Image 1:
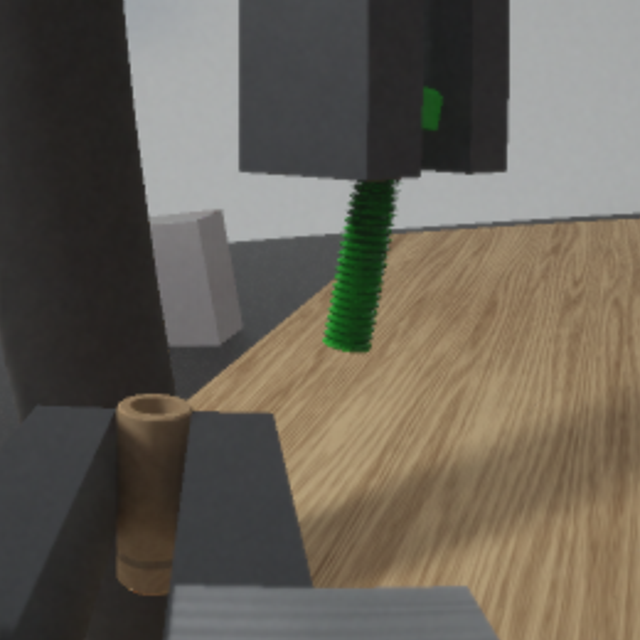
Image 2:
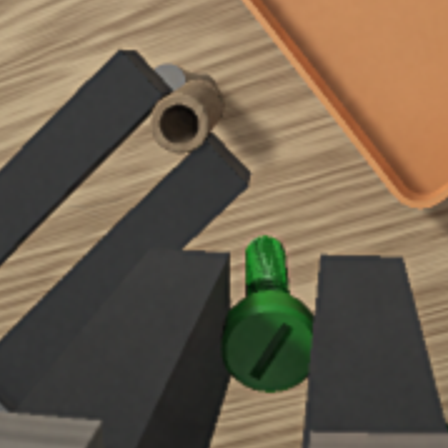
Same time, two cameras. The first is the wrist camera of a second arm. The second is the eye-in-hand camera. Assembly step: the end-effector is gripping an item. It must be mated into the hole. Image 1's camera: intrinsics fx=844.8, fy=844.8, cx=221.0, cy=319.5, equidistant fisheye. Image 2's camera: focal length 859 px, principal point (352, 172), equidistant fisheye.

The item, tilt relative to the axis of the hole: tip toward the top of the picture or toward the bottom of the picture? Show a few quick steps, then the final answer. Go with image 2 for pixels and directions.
Tip at (265, 253)
30 mm back along its center line: (269, 320)
If it were straight, that would be at (255, 308)
The difference has a component of 12.6 px toward the bottom of the picture
At about 5.75 px/mm, that's 12.6 / 5.75 = 2.2 mm
Its rear end leans asin(2.2 / 30) = 4° that way, so its tip points toward the top of the picture
=> up
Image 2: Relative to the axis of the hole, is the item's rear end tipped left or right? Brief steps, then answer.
Tip at (265, 253)
30 mm back along its center line: (269, 320)
If it were straight, that would be at (255, 308)
The difference has a component of 12.9 px right
At about 6.16 px/mm, that's 12.9 / 6.16 = 2.1 mm
Its rear end leans asin(2.1 / 30) = 4° that way, so its tip points left
=> right
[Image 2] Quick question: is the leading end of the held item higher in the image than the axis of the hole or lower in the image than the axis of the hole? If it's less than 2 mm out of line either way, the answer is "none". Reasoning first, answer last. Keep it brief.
Tip at (265, 253), hole at (179, 124)
Gap along the axis ≈ 12.3 mm
Pushed straight in, it lands at (268, 236)
Its miss has a component of 113.1 px toward the bottom of the picture
Scale that way ≈ 4.75 px/mm
Offset = 113.1 / 4.75 = 23.8 mm
=> lower
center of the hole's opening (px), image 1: (155, 405)
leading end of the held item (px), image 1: (346, 346)
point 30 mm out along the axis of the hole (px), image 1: (161, 221)
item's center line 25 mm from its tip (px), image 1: (375, 188)
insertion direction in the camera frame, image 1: [-0.05, 0.97, 0.24]
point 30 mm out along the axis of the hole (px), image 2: (152, 150)
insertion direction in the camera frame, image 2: [-0.05, -0.20, 0.98]
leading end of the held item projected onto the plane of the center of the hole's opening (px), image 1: (339, 420)
